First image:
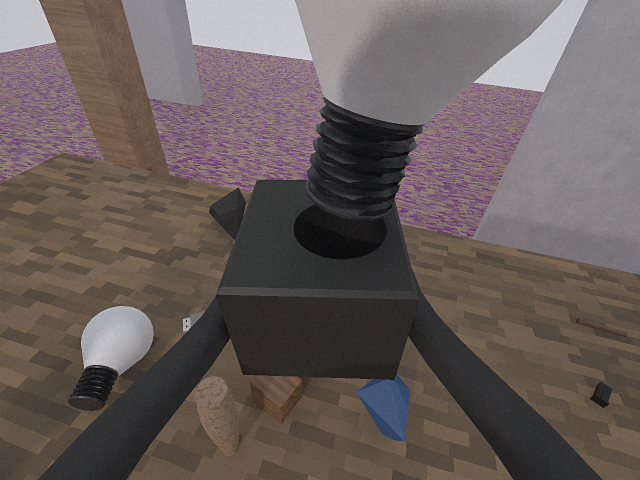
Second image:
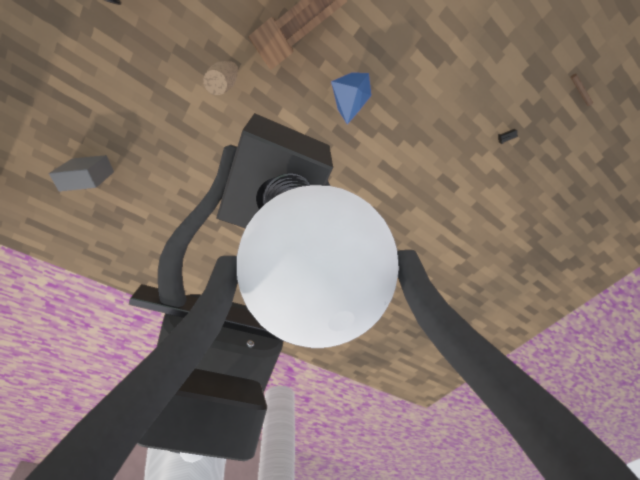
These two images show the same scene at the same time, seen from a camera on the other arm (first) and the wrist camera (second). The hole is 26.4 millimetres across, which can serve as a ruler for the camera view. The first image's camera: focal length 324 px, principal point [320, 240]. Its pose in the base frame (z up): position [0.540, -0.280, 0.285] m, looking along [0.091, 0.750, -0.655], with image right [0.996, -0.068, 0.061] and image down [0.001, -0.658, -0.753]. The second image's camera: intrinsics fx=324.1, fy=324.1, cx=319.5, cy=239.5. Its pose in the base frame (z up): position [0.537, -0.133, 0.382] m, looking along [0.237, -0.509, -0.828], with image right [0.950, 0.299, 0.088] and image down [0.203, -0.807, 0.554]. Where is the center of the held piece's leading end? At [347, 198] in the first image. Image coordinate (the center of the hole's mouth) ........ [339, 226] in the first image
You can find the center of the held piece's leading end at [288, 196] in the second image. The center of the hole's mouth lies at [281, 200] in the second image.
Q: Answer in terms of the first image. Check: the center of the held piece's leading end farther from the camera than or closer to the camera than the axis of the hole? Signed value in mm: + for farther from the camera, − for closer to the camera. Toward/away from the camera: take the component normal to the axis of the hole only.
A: +6

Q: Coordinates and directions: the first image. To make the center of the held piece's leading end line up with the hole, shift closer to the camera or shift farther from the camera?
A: Closer

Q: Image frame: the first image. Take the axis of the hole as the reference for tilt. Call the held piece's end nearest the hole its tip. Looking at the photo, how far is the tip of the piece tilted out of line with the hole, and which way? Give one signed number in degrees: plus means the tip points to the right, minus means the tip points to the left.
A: -12°

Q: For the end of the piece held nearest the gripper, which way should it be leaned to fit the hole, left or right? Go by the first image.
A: left

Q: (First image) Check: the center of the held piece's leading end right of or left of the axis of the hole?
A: Right

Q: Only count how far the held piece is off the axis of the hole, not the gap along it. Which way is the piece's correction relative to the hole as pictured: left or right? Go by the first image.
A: Left

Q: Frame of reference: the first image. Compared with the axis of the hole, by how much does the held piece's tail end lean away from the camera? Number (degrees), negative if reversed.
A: +6

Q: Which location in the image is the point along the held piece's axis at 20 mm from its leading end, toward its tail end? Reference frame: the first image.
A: [367, 129]

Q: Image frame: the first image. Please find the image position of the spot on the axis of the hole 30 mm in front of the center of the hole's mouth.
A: [344, 121]

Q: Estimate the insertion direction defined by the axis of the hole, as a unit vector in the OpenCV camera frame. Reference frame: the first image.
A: [0.01, 0.75, 0.66]

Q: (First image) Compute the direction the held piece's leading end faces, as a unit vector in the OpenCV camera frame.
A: [-0.21, 0.79, 0.58]

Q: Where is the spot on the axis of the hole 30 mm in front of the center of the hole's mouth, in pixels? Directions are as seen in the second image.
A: [276, 230]

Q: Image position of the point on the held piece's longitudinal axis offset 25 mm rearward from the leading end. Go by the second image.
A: [298, 219]

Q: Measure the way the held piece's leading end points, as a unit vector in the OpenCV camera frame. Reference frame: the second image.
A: [-0.25, -0.52, 0.81]

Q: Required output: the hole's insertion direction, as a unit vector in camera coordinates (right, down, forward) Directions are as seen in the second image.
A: [-0.03, -0.54, 0.84]

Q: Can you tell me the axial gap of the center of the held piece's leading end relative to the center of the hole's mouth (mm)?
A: 6

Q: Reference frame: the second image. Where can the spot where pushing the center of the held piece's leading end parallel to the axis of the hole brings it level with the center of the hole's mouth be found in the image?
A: [289, 191]

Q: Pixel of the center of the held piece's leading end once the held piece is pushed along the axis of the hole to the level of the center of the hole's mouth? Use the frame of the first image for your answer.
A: [346, 213]

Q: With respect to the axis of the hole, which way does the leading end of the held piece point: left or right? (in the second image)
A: Left
